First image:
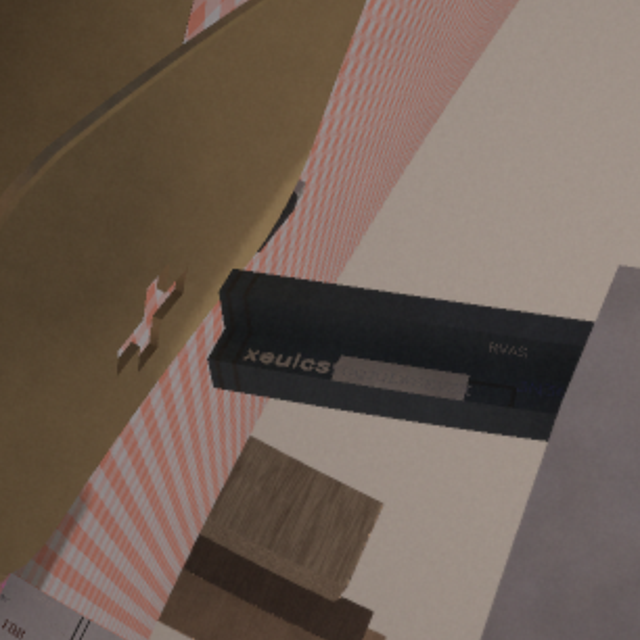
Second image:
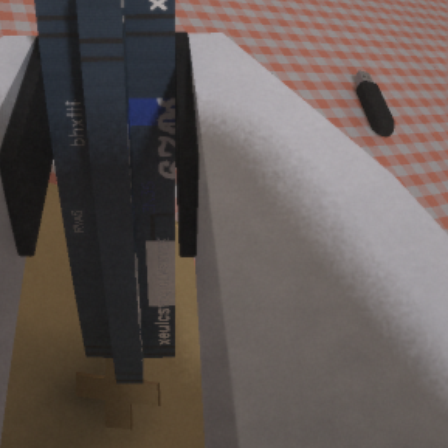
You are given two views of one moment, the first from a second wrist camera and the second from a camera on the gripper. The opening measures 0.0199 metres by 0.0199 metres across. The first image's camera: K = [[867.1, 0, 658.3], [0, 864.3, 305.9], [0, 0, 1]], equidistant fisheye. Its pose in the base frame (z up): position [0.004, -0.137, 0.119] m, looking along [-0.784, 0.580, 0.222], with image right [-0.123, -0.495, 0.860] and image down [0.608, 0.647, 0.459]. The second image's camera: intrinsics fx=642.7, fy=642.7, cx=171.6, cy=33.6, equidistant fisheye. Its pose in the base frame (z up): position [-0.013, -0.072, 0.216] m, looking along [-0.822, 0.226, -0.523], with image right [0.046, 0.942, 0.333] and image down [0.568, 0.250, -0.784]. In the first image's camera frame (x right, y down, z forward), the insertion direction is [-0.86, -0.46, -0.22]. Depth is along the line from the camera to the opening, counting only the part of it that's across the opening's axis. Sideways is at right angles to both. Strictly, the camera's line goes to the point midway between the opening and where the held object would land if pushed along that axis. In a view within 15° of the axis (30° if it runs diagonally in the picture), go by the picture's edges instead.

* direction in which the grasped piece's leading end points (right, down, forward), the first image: [-0.98, -0.14, -0.11]

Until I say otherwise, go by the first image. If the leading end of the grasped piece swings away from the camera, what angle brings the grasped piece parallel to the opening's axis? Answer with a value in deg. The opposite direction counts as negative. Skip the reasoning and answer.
-11

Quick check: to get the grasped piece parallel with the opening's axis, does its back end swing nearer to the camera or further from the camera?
further
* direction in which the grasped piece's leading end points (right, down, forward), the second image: [0.00, 0.88, 0.47]
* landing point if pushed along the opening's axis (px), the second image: (116, 368)
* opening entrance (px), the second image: (118, 389)
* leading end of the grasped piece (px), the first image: (233, 330)
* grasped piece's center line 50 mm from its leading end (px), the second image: (116, 177)
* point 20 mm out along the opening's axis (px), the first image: (265, 383)
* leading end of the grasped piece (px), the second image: (130, 347)

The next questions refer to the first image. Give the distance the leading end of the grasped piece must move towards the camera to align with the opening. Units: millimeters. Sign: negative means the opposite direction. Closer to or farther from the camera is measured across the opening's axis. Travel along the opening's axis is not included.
3.0

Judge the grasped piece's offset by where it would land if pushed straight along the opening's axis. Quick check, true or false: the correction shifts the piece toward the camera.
True

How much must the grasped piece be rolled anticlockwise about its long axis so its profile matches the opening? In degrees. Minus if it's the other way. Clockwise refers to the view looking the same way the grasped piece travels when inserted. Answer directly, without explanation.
3
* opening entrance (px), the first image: (152, 320)
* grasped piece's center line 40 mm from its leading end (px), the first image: (491, 371)
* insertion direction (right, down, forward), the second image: [-0.33, 0.78, 0.52]
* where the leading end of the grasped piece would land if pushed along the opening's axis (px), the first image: (171, 295)
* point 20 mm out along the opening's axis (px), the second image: (145, 352)

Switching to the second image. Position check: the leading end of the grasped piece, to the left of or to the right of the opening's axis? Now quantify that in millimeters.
left, 3.2 mm

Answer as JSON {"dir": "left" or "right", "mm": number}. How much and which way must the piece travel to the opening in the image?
{"dir": "right", "mm": 3.2}
